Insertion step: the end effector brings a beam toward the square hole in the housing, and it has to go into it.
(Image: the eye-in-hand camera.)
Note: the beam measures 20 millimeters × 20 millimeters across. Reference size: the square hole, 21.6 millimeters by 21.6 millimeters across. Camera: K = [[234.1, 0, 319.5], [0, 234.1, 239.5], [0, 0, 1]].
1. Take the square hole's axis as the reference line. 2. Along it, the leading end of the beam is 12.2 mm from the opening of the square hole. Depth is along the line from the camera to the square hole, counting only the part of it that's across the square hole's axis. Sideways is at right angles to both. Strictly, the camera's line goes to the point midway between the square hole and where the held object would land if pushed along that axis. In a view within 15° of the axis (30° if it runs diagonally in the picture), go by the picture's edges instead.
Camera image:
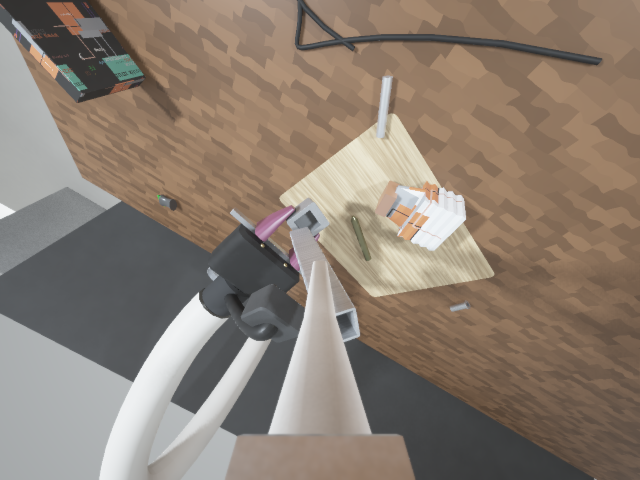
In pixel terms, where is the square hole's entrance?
(307, 223)
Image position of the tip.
(300, 237)
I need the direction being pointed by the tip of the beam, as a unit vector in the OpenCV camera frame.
[-0.22, -0.35, 0.91]
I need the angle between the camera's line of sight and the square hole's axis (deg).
19 degrees
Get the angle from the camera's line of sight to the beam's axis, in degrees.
22 degrees
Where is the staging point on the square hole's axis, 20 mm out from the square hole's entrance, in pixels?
(311, 229)
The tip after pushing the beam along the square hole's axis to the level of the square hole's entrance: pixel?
(299, 234)
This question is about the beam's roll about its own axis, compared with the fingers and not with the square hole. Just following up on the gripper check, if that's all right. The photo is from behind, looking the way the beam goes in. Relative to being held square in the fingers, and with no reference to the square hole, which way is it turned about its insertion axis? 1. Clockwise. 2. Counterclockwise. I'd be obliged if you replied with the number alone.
2
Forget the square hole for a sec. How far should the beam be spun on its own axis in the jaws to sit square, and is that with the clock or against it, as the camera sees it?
12 degrees with the clock
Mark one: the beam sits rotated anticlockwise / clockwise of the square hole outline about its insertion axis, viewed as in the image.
clockwise
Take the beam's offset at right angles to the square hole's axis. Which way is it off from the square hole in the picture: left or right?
Left
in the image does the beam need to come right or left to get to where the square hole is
right
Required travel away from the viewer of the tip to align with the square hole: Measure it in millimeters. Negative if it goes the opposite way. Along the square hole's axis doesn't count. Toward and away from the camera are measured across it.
-5.9
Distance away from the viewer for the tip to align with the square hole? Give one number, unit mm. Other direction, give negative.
-5.9
